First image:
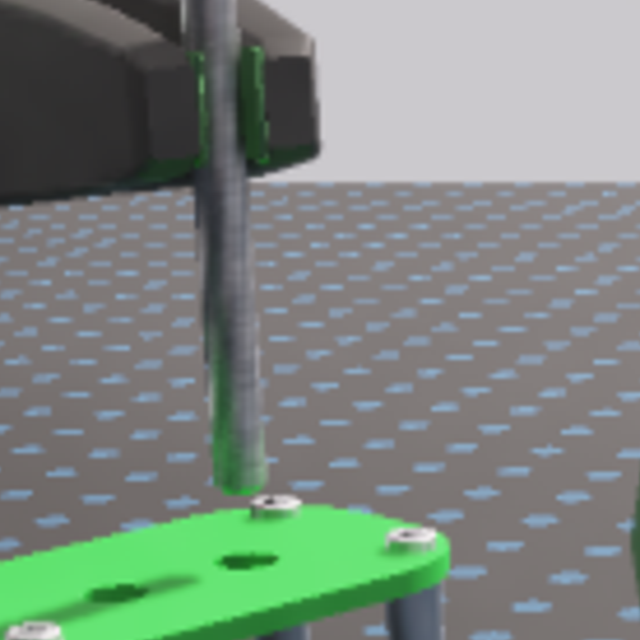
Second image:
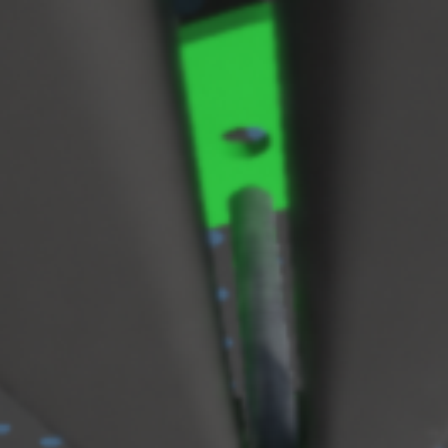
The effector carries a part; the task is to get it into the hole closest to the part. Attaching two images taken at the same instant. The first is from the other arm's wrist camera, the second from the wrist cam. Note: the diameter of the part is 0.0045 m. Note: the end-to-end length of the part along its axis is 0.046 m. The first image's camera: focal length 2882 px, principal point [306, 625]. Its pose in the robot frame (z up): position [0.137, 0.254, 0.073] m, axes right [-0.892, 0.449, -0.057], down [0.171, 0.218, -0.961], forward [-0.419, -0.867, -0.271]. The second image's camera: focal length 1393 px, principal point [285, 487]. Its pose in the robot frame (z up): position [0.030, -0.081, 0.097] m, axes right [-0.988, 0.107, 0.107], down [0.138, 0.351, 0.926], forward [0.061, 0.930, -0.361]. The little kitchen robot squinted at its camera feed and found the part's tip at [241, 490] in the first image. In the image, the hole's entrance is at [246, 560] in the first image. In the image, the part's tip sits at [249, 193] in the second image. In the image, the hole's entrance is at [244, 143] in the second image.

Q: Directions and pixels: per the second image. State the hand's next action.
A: It's lined up and straight, so guide it straight in.
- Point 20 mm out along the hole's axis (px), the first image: [231, 326]
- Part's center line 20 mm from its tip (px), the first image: [225, 254]
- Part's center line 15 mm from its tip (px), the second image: [262, 327]
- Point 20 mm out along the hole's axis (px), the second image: [264, 315]
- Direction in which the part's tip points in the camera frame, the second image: [-0.09, -0.94, 0.34]
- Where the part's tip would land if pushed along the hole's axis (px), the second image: [243, 143]
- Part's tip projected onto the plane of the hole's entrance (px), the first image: [245, 561]
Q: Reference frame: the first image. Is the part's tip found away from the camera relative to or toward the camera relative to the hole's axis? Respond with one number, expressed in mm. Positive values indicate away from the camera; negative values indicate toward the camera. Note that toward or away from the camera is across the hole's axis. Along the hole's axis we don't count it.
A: 0.0
